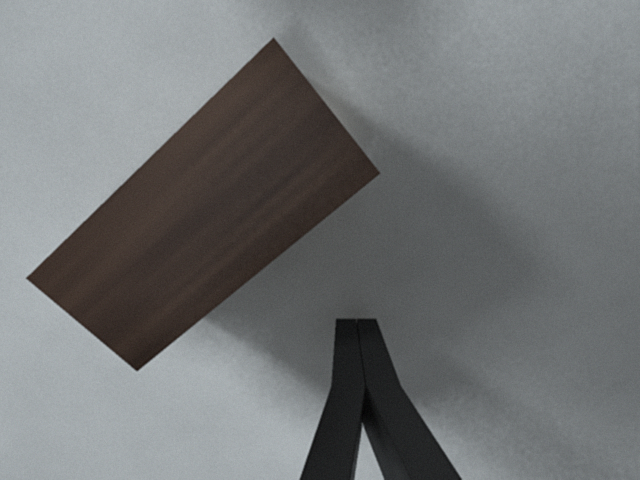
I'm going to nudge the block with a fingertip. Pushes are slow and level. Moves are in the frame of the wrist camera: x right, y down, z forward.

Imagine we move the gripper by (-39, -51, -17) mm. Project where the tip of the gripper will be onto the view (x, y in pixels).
(187, 127)

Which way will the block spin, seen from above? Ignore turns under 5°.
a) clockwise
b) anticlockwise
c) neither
b

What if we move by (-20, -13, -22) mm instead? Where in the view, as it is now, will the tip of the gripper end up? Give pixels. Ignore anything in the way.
(267, 304)
